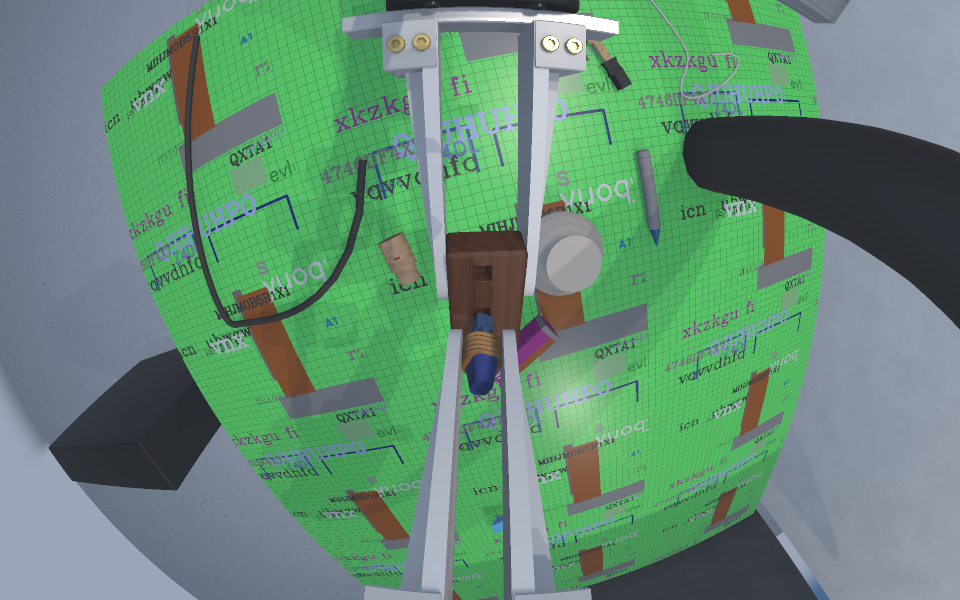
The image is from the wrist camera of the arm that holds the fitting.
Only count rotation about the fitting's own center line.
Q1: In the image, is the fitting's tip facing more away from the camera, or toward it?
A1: Away
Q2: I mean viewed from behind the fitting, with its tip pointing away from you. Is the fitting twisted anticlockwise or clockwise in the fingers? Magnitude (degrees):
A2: Clockwise, 21°
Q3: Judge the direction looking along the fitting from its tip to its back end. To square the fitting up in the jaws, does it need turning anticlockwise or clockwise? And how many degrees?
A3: Clockwise, 21°
